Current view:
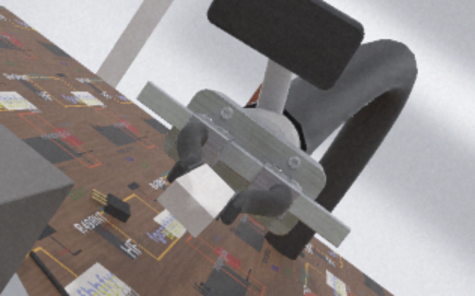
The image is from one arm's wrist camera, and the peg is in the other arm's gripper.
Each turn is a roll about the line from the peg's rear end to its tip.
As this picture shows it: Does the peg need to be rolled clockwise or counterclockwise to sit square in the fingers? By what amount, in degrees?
8° counterclockwise
